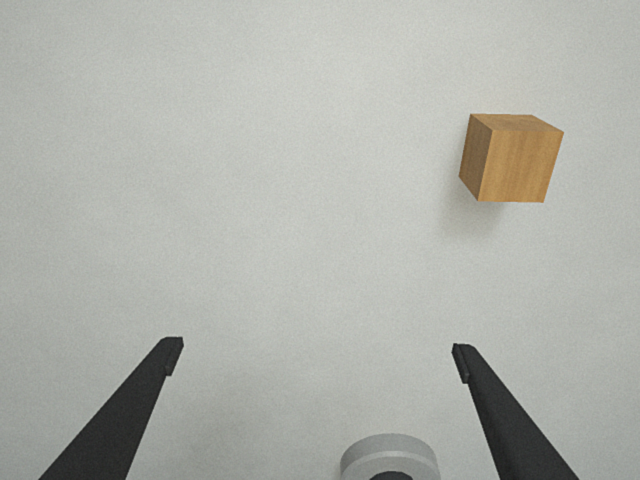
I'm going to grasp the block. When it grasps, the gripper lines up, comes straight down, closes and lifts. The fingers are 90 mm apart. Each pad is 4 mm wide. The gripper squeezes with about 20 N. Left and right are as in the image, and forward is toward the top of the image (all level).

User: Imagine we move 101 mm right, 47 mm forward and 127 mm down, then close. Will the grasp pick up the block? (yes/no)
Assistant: no

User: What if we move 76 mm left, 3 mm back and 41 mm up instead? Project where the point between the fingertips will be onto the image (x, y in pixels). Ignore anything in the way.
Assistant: [18, 462]

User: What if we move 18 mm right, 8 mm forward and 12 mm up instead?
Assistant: [376, 351]

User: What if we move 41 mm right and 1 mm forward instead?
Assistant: [440, 343]

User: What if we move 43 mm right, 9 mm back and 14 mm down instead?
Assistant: [432, 336]
